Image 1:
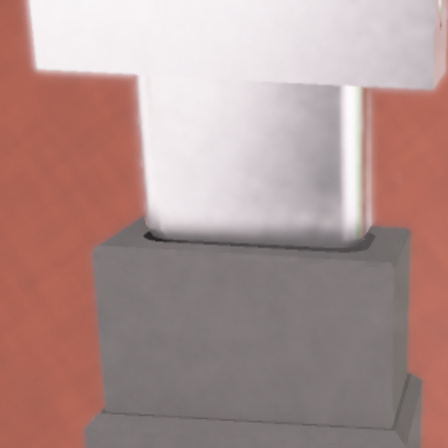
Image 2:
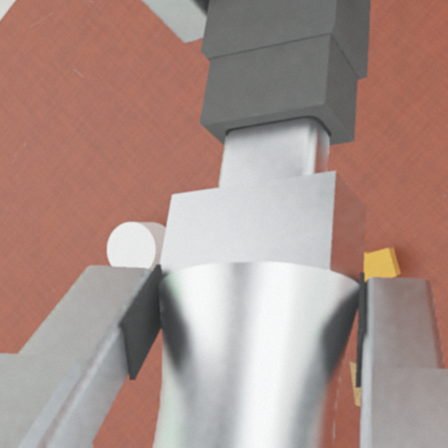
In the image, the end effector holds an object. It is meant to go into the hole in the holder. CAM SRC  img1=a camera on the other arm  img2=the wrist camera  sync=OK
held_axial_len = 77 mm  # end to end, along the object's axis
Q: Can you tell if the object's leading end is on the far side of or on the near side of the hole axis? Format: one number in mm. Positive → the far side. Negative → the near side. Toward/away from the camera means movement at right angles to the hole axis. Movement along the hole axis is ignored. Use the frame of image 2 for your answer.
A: -0.1
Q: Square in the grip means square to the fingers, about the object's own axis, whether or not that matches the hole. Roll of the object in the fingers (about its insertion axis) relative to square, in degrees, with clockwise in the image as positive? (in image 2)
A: -22°
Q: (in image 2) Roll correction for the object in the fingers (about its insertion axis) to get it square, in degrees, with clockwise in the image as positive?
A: 22°
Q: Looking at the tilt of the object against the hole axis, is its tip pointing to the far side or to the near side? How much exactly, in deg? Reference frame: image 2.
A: 1 degree to the far side
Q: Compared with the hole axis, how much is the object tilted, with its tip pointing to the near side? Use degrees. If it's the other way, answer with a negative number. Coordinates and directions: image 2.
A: -1
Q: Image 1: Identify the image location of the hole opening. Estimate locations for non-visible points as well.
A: (261, 235)
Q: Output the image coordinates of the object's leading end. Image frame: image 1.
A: (261, 233)
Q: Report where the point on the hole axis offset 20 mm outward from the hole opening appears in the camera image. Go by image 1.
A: (256, 5)
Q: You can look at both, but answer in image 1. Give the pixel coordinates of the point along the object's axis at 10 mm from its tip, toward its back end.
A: (257, 122)
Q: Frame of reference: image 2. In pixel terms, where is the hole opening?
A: (278, 133)
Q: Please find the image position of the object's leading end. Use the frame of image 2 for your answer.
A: (277, 134)
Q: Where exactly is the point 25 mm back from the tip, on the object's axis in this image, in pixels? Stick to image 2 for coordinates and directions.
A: (264, 254)
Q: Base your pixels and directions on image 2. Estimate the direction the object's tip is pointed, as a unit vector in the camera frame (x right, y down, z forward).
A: [0.02, -0.90, 0.43]
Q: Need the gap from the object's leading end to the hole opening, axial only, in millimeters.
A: 0.2
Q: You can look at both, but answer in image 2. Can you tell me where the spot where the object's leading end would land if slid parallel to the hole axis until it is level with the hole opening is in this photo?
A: (278, 133)
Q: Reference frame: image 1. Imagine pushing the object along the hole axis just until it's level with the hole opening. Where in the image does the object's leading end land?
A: (261, 235)
